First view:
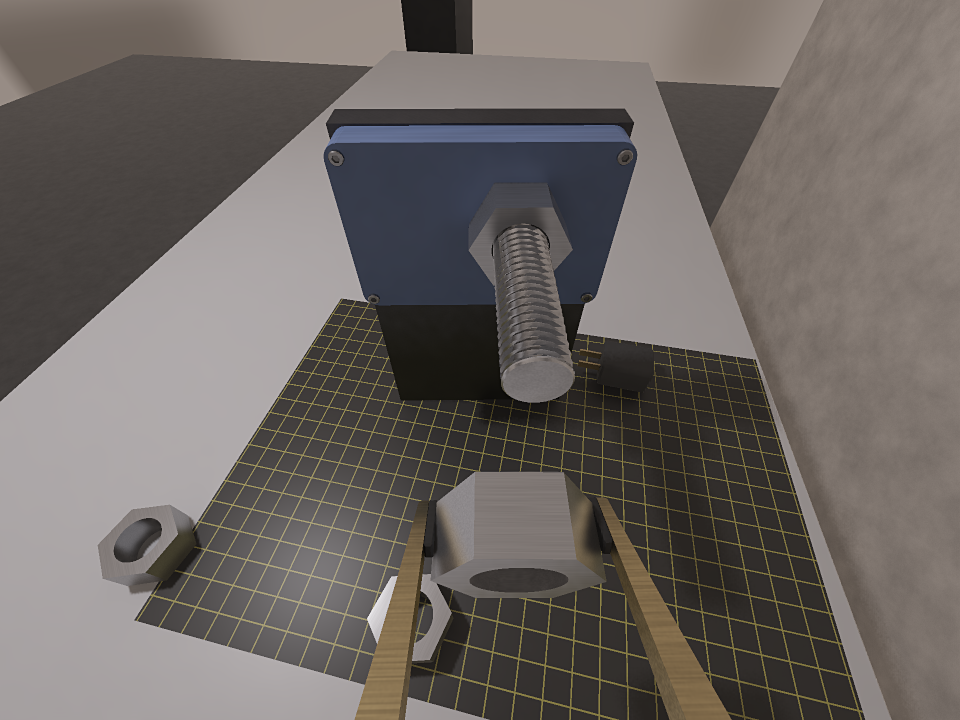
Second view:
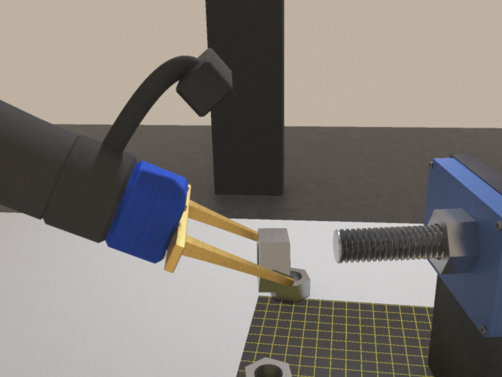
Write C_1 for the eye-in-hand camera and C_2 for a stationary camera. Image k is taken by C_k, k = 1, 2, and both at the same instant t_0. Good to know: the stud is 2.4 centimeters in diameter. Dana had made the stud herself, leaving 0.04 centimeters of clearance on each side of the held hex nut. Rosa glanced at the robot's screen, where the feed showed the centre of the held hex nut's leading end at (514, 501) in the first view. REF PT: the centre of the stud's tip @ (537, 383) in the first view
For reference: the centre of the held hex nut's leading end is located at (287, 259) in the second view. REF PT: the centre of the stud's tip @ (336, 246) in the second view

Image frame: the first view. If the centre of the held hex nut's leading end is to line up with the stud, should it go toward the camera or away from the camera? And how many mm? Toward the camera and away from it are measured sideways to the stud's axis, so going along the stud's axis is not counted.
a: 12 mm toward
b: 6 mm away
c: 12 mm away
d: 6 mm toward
a
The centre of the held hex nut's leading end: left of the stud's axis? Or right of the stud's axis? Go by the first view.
left
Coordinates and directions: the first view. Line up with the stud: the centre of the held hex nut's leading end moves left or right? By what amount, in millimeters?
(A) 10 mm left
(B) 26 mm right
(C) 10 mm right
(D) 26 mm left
C
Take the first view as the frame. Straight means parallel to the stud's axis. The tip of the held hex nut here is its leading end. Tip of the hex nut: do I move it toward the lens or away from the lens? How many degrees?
Toward the lens, 2°
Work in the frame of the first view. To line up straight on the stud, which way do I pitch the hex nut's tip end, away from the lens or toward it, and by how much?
Toward the lens, 2°
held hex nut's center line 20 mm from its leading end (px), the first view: (518, 579)
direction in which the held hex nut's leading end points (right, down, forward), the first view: [0.00, -0.75, 0.66]
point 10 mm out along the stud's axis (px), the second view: (321, 247)
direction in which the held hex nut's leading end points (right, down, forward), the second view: [1.00, 0.00, 0.05]
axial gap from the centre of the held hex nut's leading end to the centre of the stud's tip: 32 mm
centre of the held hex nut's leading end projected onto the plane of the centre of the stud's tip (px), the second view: (333, 257)
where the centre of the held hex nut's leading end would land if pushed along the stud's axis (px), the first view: (507, 406)
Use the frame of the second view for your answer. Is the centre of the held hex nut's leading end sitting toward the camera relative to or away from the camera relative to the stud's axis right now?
away
